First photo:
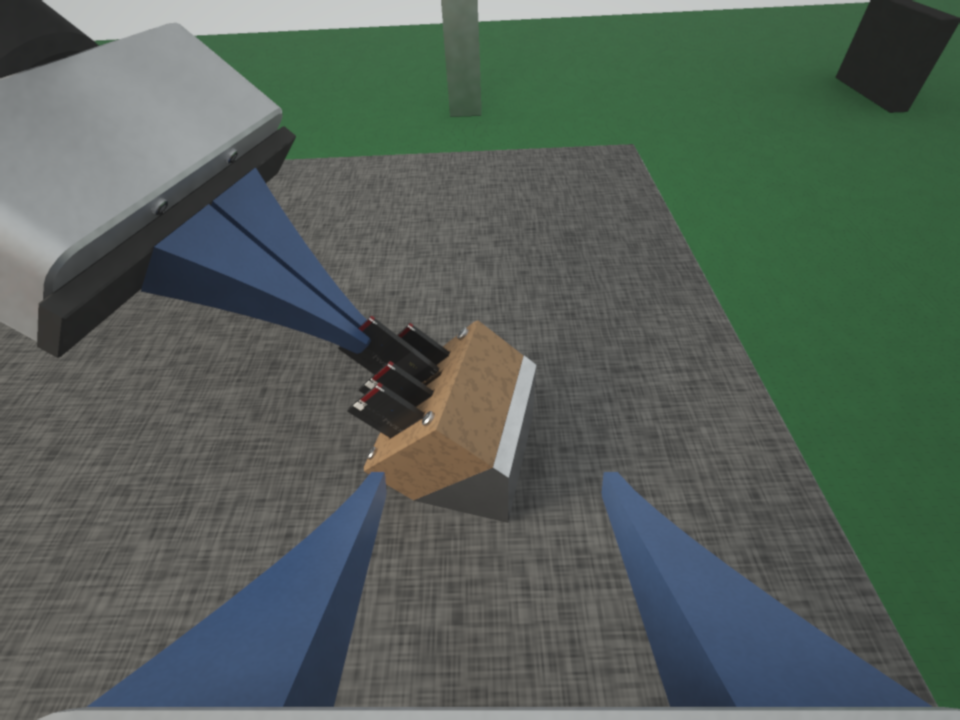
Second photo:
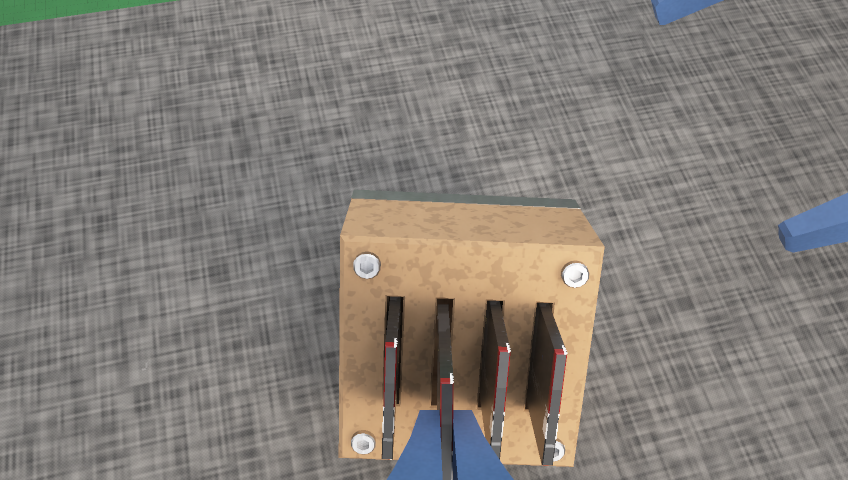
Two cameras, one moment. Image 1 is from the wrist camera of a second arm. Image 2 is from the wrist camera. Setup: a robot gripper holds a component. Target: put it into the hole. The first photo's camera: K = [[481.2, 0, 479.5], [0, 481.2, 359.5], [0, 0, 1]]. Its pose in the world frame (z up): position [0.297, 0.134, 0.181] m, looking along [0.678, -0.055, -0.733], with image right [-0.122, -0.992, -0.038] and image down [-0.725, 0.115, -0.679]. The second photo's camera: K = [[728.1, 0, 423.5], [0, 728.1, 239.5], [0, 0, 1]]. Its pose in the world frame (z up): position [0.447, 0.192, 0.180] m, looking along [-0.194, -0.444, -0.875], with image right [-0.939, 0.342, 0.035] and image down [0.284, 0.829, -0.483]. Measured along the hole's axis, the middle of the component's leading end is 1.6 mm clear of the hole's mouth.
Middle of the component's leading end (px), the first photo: (420, 382)
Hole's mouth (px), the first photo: (424, 384)
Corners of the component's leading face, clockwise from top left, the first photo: (404, 391), (440, 368), (438, 372), (403, 395)
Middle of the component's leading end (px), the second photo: (442, 358)
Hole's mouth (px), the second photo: (441, 354)
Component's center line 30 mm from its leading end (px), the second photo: (446, 441)
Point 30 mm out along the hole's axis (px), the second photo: (445, 443)
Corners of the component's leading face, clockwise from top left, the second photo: (437, 304), (448, 304), (447, 410), (437, 410)
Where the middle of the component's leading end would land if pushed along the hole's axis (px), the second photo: (442, 354)
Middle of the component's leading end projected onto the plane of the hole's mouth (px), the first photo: (424, 384)

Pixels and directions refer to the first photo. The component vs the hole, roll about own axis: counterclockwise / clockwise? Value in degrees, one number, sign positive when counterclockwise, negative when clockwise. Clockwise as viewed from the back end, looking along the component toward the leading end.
2.6

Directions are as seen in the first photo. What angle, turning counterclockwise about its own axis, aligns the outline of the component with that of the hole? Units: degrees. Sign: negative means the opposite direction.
-2.6

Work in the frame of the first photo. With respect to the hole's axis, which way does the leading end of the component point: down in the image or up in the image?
Down

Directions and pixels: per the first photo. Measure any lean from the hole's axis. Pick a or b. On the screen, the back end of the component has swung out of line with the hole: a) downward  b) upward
b

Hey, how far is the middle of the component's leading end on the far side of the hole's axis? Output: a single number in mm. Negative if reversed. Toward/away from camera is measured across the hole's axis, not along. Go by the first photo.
-0.1

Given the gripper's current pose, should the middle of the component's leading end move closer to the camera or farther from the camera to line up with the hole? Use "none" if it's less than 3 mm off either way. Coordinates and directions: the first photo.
none

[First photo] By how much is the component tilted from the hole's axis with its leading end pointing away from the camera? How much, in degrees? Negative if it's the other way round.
2.0

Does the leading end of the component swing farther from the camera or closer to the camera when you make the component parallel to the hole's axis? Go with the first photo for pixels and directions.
Closer

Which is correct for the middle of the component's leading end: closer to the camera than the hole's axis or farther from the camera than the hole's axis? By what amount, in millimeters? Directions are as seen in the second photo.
0.0 mm
